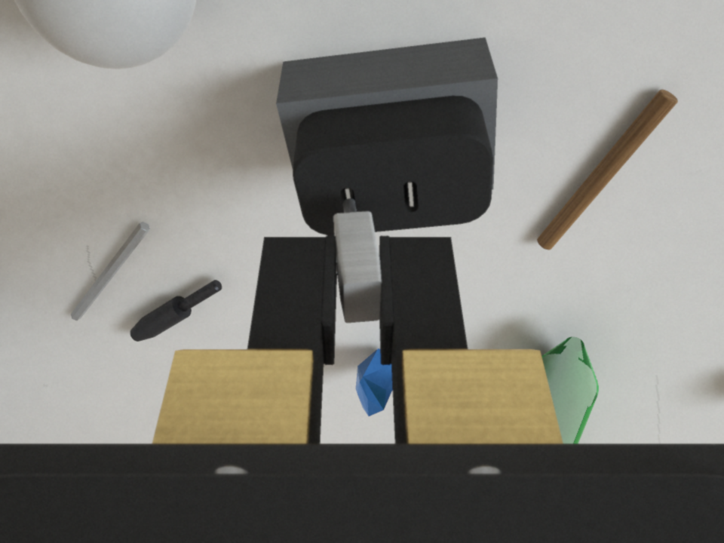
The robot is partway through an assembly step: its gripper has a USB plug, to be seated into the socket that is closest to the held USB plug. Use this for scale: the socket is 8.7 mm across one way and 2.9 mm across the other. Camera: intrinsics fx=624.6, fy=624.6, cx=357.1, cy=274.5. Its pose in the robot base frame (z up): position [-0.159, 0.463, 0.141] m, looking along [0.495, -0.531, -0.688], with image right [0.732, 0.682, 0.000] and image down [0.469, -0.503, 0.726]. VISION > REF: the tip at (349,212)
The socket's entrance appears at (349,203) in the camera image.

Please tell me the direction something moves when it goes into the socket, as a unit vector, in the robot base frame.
[0.00, 0.00, -1.00]

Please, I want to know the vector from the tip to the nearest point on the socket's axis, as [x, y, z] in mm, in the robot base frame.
[-0.6, 0.5, 0.0]

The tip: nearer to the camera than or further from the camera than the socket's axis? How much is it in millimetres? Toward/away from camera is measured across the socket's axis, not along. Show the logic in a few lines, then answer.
Tip at (349,212), socket at (349,203)
Gap along the axis ≈ 2.1 mm
Pushed straight in, it lands at (349,205)
Its miss has a component of 2.7 px further from the camera
Scale that way ≈ 3.47 px/mm
Offset = 2.7 / 3.47 = 0.8 mm
=> further, 0.8 mm

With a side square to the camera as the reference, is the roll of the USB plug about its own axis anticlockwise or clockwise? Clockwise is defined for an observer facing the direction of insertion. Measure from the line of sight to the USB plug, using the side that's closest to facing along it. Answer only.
clockwise

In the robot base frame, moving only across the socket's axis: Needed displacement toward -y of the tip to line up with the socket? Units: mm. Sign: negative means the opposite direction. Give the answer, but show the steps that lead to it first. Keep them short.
Move to the right ≈ -0.1 mm, along [0.75, 0.67, 0.00]
Move further from the camera ≈ -0.8 mm, along [0.67, -0.75, 0.00]
y: -0.1 × 0.67 + -0.8 × -0.75 = 0.5 mm
=> -0.5

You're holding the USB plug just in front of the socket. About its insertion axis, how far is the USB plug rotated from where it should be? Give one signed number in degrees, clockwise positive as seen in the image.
+7°

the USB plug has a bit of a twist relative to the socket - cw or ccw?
cw

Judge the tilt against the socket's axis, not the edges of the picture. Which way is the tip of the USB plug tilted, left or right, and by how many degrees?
Left, 6 degrees

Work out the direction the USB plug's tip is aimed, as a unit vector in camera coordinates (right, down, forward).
[-0.10, -0.73, 0.68]
